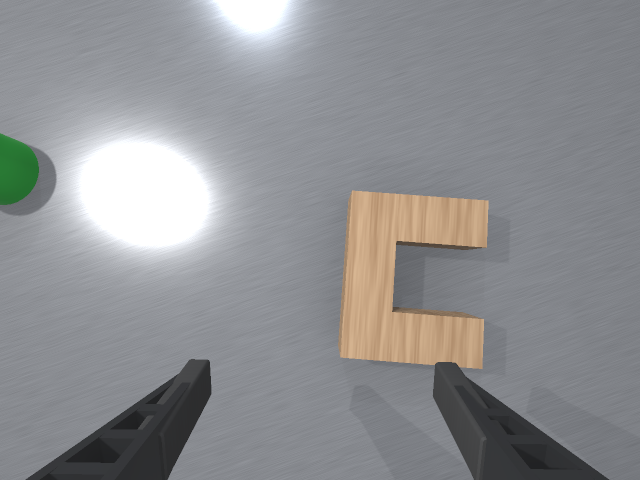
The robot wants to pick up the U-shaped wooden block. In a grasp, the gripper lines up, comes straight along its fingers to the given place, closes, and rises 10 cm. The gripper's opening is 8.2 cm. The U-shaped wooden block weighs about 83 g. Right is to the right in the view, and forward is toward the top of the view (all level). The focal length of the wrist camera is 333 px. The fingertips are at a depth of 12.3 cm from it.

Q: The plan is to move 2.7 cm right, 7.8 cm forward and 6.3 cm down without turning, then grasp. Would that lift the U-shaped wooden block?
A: No

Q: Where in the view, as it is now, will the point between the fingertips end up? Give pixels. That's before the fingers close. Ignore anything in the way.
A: (369, 202)

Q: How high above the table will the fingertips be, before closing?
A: 2.1 cm
